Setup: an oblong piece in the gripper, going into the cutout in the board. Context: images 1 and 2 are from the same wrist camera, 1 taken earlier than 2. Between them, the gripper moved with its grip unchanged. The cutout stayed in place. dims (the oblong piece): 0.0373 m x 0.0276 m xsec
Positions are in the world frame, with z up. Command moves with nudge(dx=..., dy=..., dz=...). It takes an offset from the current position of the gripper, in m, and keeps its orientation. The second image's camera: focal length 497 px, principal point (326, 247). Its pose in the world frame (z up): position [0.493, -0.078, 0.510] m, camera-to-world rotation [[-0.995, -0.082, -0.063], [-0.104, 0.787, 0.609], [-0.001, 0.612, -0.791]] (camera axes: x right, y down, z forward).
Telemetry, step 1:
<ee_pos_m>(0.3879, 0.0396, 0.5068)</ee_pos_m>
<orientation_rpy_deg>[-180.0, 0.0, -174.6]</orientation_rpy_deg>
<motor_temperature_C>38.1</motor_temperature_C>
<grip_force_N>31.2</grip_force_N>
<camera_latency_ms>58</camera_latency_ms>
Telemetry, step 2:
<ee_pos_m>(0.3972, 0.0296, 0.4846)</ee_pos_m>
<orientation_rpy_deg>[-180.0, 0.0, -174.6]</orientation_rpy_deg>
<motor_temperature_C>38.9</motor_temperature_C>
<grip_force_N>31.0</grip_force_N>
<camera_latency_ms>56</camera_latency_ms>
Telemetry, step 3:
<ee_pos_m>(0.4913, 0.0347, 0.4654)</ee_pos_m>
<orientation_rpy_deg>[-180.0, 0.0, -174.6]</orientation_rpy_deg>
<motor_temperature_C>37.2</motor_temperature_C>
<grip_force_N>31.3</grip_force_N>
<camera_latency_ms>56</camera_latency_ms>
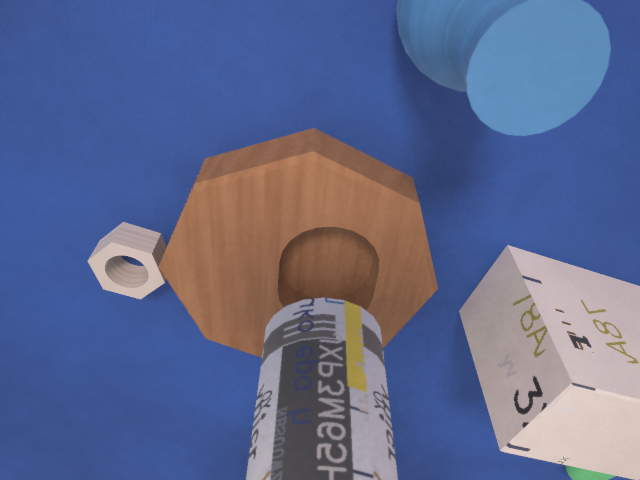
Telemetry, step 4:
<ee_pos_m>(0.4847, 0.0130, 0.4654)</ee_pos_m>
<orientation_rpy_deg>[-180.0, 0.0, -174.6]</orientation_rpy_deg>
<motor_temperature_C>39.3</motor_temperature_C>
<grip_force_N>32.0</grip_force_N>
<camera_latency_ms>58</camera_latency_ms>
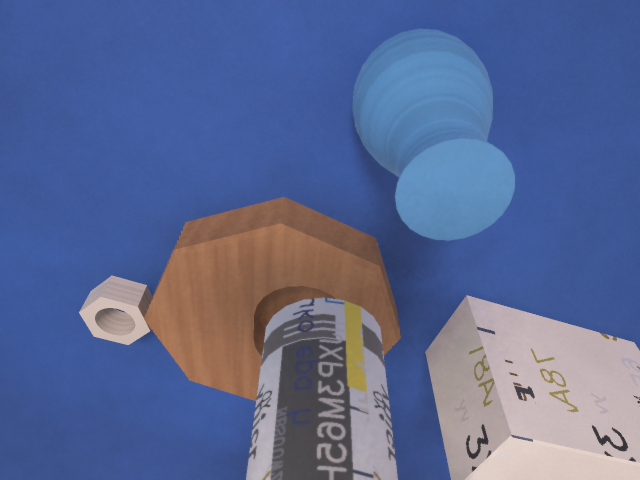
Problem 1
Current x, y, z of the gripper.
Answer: (0.4847, 0.0130, 0.4654)
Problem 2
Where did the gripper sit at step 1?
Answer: (0.3879, 0.0396, 0.5068)
